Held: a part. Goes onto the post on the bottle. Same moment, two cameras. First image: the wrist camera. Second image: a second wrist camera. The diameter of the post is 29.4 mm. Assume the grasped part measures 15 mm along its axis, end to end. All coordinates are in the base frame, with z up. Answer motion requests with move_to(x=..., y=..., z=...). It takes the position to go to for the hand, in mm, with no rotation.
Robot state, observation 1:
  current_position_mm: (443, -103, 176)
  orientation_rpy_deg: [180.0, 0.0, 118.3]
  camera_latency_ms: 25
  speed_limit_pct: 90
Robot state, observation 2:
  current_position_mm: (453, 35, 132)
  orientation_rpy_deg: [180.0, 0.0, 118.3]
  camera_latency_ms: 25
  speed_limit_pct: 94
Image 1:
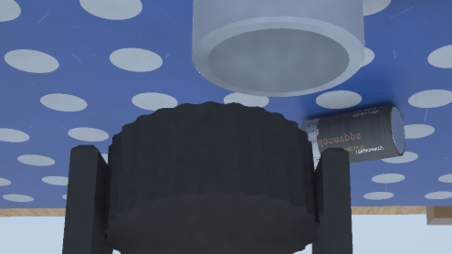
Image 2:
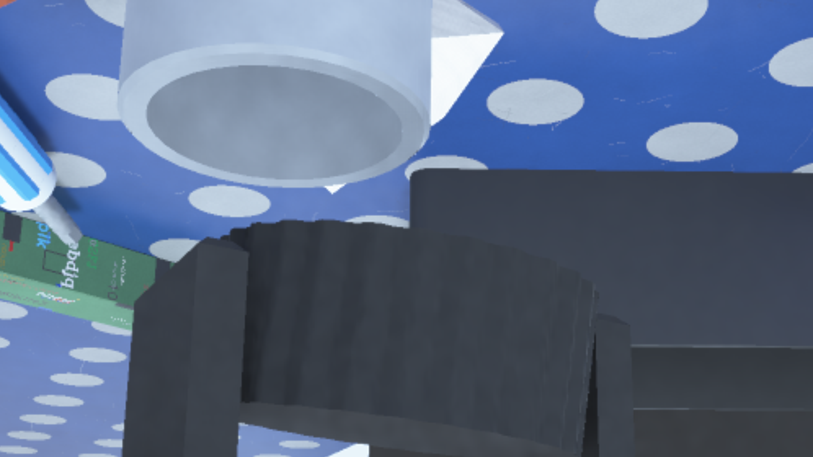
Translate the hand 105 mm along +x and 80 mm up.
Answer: move_to(x=558, y=35, z=212)
